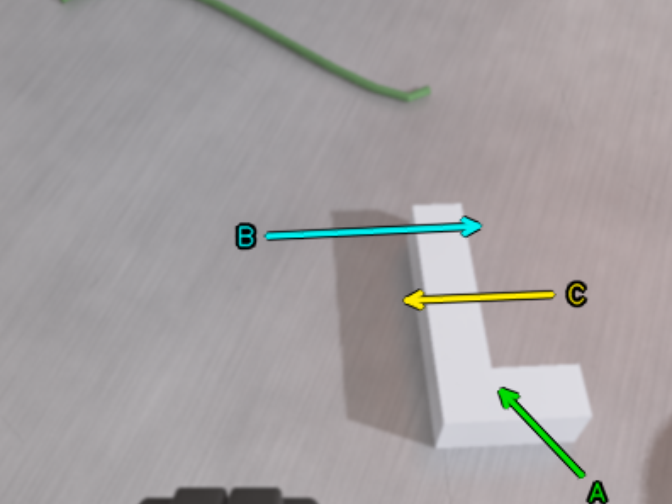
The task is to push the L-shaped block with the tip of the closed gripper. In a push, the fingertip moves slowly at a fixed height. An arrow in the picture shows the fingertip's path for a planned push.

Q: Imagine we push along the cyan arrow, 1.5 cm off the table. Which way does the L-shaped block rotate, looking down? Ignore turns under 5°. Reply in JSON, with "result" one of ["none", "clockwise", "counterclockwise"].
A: {"result": "clockwise"}
